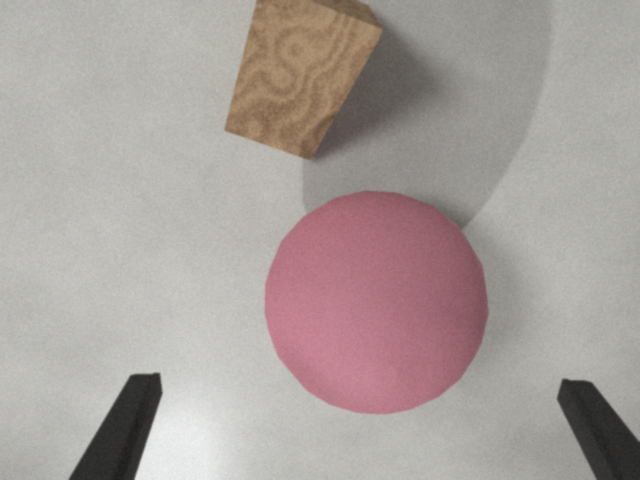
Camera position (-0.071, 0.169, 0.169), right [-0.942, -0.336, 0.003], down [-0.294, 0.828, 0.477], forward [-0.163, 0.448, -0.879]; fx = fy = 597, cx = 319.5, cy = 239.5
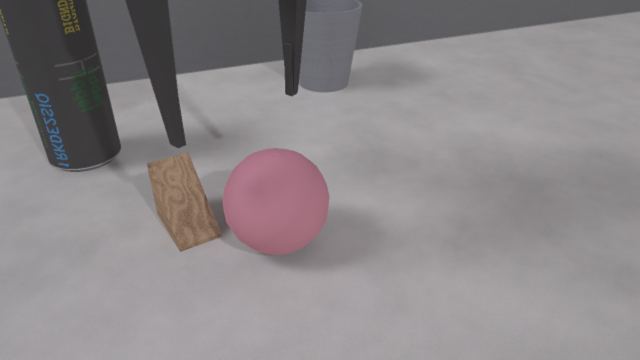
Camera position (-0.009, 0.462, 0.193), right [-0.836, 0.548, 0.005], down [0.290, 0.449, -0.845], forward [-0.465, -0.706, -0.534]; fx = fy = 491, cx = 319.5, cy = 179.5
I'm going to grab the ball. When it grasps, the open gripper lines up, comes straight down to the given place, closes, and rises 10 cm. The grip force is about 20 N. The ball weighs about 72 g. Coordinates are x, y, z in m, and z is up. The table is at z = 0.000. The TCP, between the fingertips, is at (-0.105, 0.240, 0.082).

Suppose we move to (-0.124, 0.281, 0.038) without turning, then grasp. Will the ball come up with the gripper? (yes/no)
no

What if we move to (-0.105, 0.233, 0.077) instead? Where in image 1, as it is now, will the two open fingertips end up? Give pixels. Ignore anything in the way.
(175, 338) and (567, 344)

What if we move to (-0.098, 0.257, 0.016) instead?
(178, 266) and (433, 270)

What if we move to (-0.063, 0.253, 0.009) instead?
(69, 208) and (326, 212)

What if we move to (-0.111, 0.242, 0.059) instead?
(213, 323) and (545, 328)
